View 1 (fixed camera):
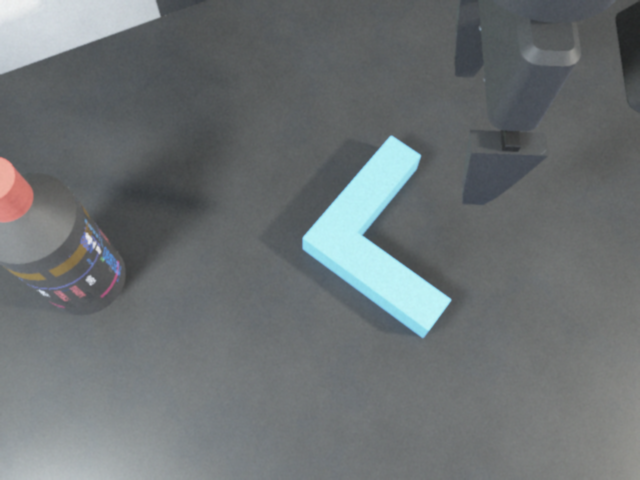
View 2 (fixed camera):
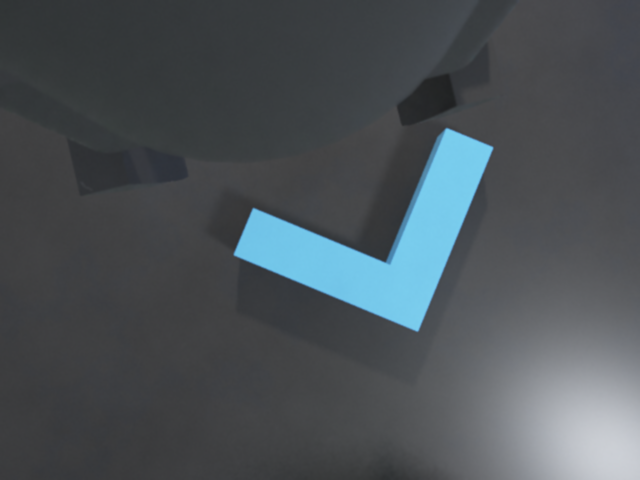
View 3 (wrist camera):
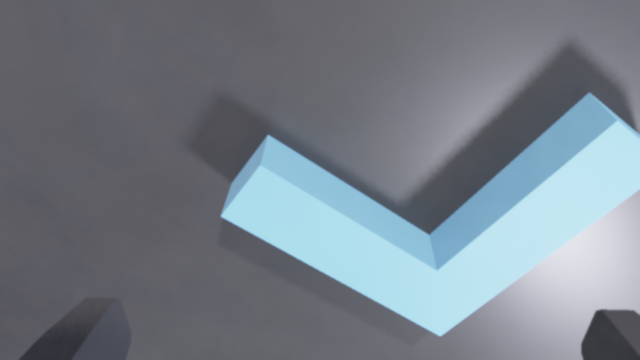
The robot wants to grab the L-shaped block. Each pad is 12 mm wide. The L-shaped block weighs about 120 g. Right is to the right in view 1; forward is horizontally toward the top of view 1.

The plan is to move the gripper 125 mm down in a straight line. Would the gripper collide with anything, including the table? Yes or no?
Yes
